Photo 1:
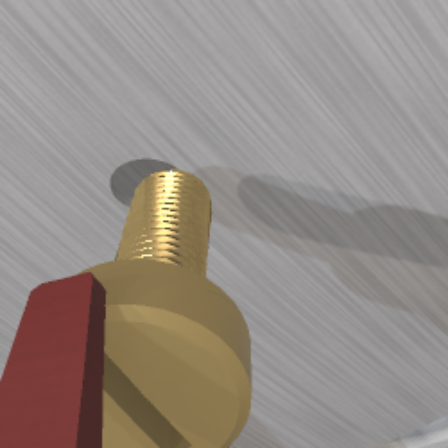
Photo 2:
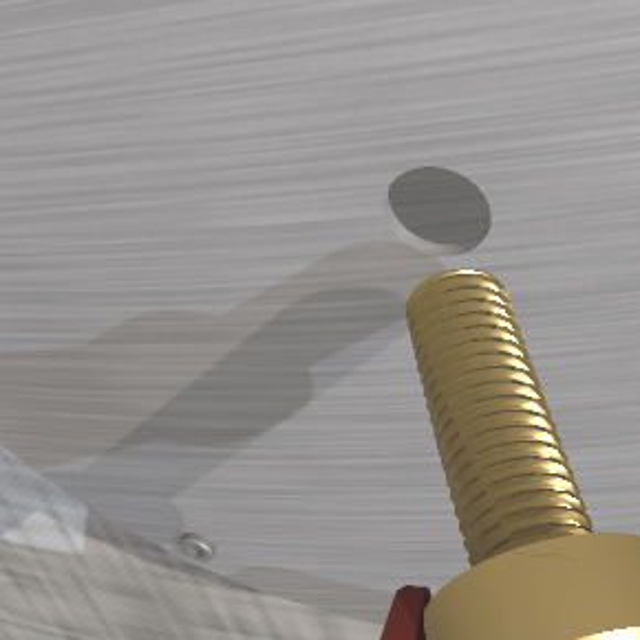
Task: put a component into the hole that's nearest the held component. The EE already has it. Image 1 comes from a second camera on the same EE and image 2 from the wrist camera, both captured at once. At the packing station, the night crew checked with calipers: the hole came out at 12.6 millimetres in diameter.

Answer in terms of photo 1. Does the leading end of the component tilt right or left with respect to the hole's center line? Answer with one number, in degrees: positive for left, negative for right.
-4

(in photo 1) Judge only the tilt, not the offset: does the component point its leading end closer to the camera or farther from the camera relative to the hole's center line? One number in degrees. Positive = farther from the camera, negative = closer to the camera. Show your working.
If it were straight, the component would be seen about 47° from end-on
It's seen about 26° from end-on
Its rear end leans 47 - 26 = 21° closer to the camera, so its leading end points farther from the camera
Answer: 21

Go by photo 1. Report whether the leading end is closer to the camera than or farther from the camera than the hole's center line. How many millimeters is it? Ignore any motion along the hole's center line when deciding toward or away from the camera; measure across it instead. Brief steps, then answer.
Photo 1: leading end at x=172, y=202, hole at x=149, y=186
Photo 2: leading end at x=455, y=303, hole at x=437, y=212
Let g be the gap along the axis, d the offset away from photo 1's camera, and s the offset to the right in photo 1
s ≈ 3.9 mm
In photo 1 it looks 2.2 mm out along the axis: 0.72 g + 0.69 d - 0.01 s = 2.2
In photo 2 it looks 5.1 mm across the axis (right is positive): -0.99 d - 0.17 s = 5.1
Solving: g = 8.7 mm, d = -5.8 mm
Answer: Closer, 5.8 mm
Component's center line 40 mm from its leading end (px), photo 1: x=143, y=353
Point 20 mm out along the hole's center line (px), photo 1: x=140, y=282
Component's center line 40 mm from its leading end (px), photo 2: x=555, y=615
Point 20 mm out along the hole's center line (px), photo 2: x=400, y=324
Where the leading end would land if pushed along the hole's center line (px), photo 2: x=468, y=256
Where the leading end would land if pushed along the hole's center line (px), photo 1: x=175, y=162

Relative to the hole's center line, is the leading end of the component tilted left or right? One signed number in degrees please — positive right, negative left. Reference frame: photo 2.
-22

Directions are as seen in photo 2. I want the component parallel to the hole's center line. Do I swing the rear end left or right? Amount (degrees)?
Left, 22 degrees
